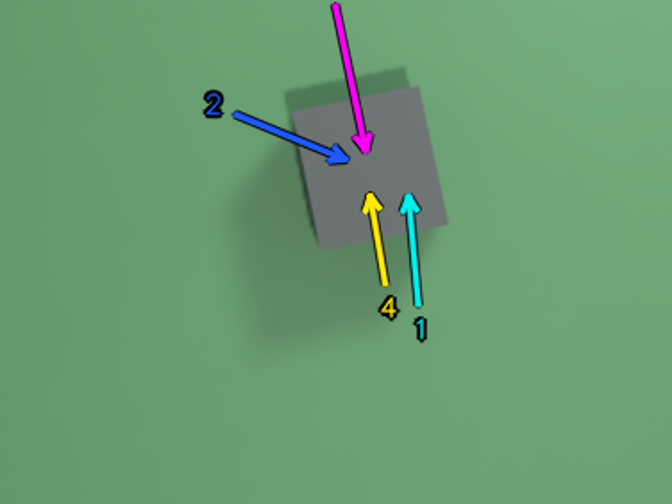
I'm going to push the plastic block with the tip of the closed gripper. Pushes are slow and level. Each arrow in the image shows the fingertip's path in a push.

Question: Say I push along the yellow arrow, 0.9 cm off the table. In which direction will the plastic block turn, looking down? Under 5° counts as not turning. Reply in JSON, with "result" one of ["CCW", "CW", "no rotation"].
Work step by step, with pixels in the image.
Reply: The push goes from (385, 284) to (370, 195).
In the image, it goes mostly up.
The center of mass is at (368, 170).
The push's line passes through the center of mass.
Pushing up, through the center of mass, slides it with almost no turn.
Answer: {"result": "no rotation"}
